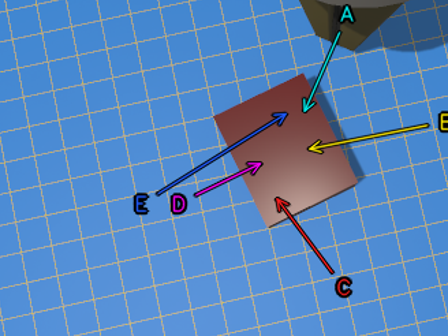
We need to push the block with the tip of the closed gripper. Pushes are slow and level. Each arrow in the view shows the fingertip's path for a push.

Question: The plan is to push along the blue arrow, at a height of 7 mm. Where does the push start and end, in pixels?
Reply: From (157, 193) to (285, 113)

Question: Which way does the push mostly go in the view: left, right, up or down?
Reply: right

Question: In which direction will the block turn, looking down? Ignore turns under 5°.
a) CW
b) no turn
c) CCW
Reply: a
